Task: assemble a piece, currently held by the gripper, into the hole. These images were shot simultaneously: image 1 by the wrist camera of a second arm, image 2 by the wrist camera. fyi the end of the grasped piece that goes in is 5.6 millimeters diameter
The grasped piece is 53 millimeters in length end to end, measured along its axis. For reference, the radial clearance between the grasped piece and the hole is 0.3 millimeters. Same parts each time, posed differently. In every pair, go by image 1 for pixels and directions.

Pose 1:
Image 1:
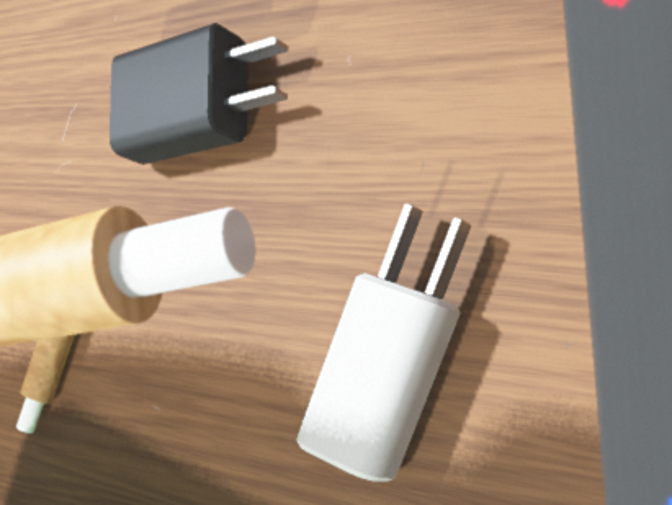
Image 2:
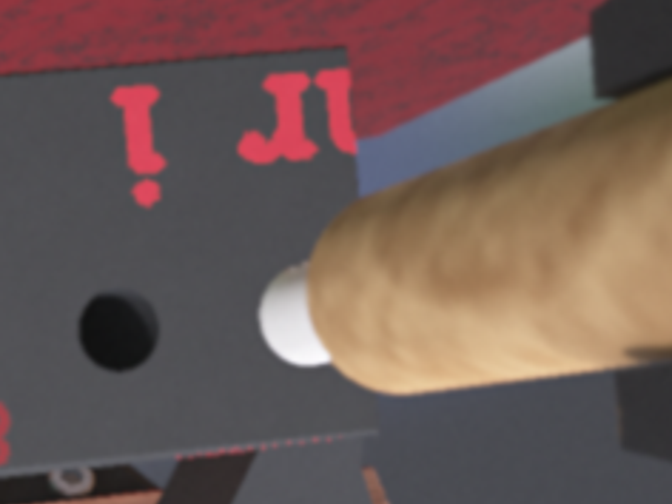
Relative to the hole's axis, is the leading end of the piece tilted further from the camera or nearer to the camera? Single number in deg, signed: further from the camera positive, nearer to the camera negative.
2

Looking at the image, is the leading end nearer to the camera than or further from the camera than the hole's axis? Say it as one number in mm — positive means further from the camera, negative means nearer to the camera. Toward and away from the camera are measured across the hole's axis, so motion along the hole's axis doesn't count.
-2

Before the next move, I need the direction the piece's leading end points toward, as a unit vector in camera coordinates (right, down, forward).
[0.82, -0.08, -0.56]

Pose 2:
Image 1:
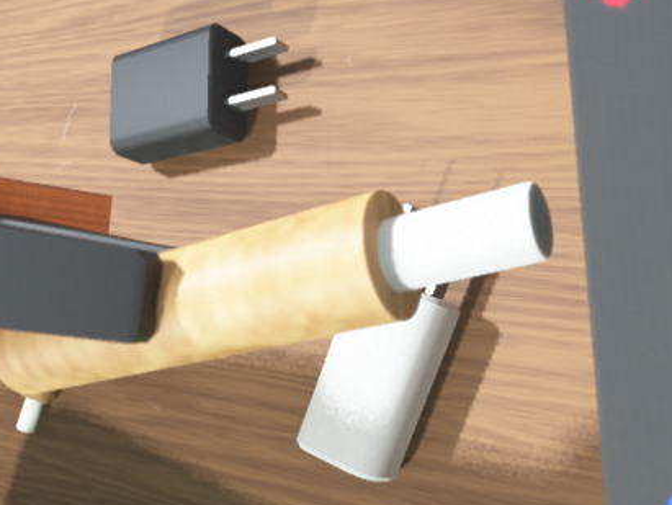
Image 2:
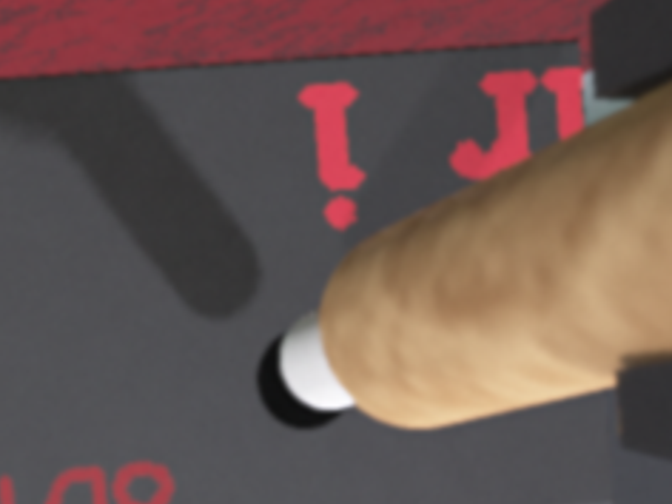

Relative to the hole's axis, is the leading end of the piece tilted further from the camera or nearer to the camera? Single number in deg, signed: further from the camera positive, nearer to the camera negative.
-1

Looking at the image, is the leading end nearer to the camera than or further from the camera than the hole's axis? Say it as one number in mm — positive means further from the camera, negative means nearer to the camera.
1

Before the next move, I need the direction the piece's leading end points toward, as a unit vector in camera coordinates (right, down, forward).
[0.79, -0.12, -0.61]

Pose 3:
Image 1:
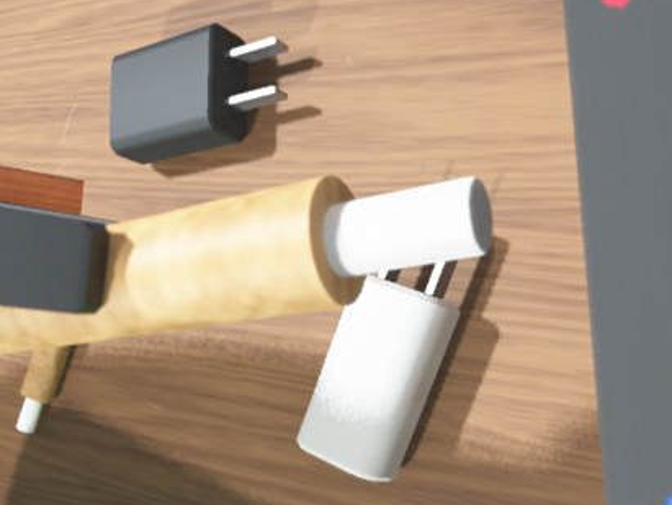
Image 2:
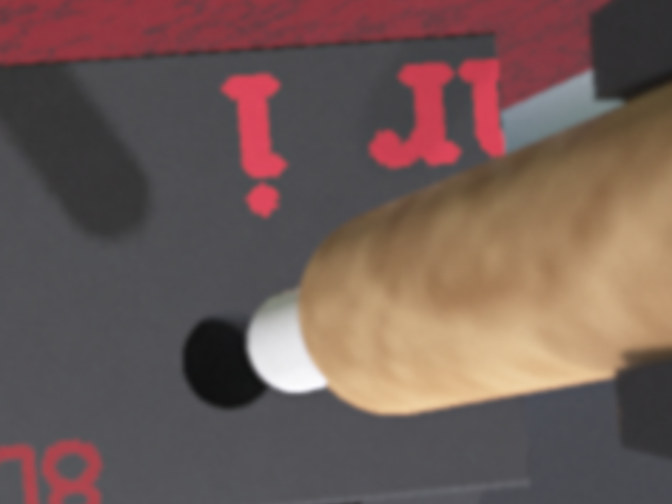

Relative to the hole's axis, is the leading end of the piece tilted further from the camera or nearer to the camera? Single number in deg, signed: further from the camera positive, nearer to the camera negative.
0

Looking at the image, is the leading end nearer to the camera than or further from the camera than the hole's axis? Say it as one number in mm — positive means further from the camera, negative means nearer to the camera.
0

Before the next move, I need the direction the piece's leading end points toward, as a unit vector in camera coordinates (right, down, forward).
[0.81, -0.06, -0.58]

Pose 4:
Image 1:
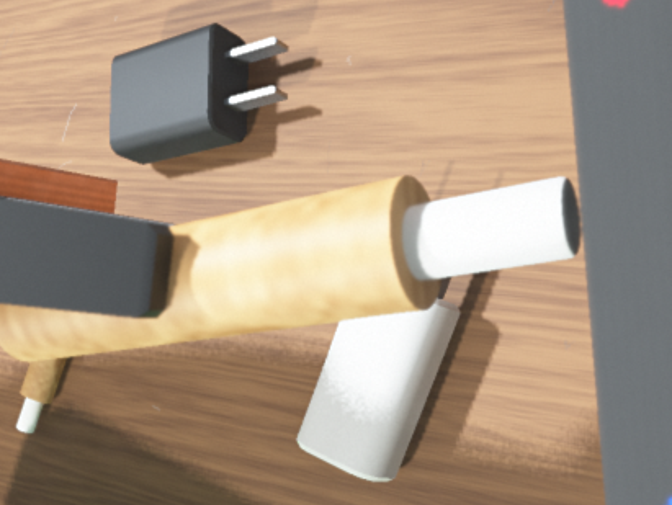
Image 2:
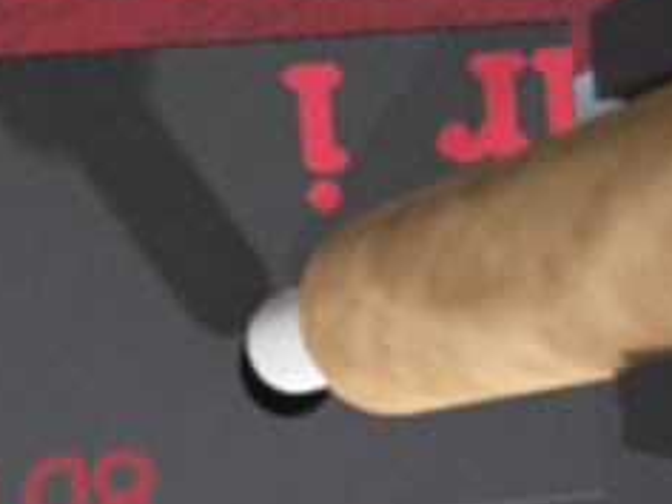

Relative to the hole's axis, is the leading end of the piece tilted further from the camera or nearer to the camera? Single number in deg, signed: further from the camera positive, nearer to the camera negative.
0

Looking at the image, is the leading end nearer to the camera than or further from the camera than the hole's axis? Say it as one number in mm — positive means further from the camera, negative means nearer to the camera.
1

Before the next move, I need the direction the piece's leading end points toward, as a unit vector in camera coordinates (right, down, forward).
[0.81, -0.06, -0.58]
